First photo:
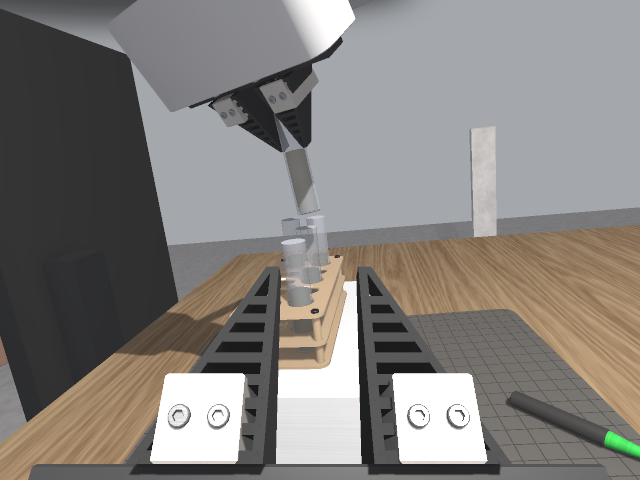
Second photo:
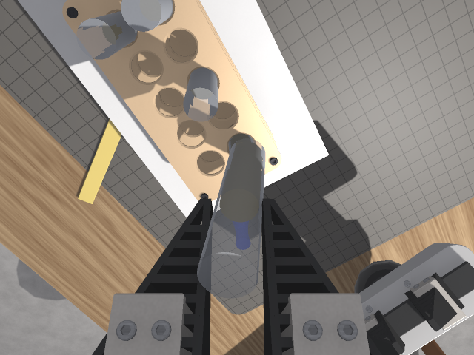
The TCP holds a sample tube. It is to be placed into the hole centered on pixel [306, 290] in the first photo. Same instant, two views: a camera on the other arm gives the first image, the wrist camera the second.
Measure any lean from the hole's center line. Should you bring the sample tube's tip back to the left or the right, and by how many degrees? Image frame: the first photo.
The left, 7°

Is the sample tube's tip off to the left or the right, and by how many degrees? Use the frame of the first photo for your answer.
The right, 7°

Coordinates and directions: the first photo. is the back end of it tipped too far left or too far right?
left

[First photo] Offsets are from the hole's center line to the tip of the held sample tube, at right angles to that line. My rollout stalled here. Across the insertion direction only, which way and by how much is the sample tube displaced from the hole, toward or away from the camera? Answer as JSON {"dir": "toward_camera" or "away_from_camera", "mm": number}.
{"dir": "toward_camera", "mm": 5.2}

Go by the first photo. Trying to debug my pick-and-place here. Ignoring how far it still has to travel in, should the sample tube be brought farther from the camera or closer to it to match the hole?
Farther

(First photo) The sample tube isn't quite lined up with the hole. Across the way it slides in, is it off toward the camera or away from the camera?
toward

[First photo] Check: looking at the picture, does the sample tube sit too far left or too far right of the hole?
Too far right

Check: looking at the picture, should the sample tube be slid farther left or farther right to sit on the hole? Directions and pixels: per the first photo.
Farther left

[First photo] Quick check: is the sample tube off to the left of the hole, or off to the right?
It's off to the right.

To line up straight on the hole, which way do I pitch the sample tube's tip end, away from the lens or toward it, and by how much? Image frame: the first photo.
Away from the lens, 6°

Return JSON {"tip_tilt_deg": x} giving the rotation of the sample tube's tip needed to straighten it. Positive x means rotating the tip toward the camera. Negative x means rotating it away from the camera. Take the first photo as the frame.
{"tip_tilt_deg": -6}
